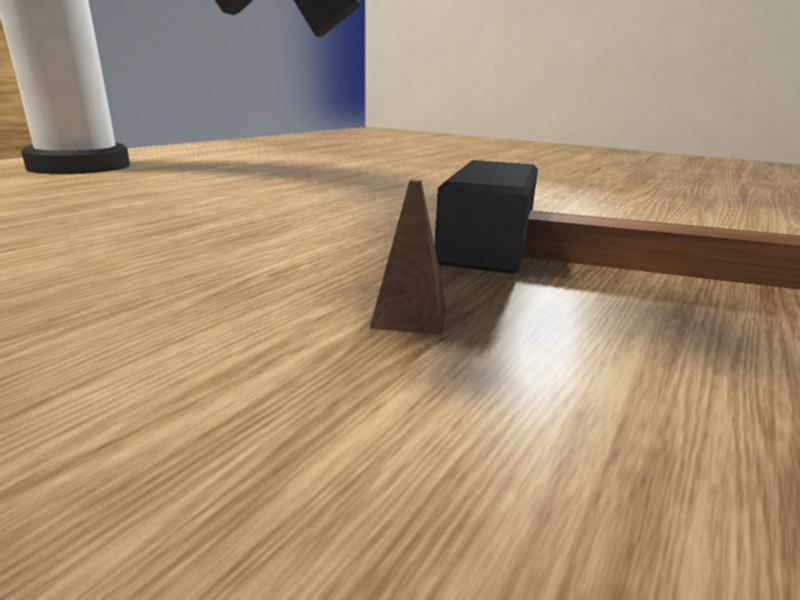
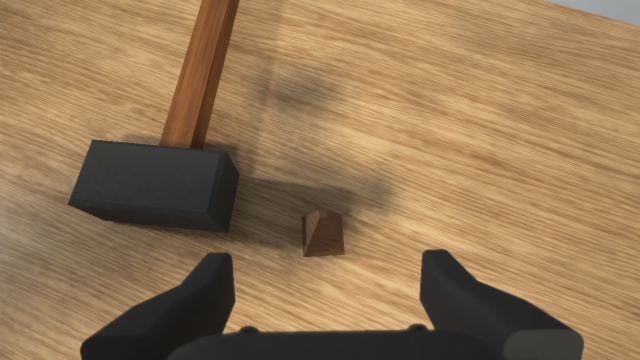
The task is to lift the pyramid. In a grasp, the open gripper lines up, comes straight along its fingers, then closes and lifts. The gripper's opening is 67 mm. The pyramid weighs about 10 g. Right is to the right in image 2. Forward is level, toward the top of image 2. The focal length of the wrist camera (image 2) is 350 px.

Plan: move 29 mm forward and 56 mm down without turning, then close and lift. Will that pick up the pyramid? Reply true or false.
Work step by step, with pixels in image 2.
Open fingertips: [263, 233] and [387, 231]
Their height above the table: 54 mm
Way in: clear.
Between the pads: nothing. They close 4 mm short of it.
Answer: false

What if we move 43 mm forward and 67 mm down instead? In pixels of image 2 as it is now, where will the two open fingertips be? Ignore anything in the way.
[267, 214] and [382, 213]

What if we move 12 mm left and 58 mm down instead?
[236, 290] and [367, 288]

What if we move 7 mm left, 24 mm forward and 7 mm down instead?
[225, 220] and [392, 217]

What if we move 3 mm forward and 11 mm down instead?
[241, 273] and [412, 271]

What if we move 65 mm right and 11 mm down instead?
[407, 282] and [579, 280]

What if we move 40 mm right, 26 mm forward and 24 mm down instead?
[340, 224] and [489, 222]

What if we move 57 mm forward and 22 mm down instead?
[255, 160] and [395, 158]
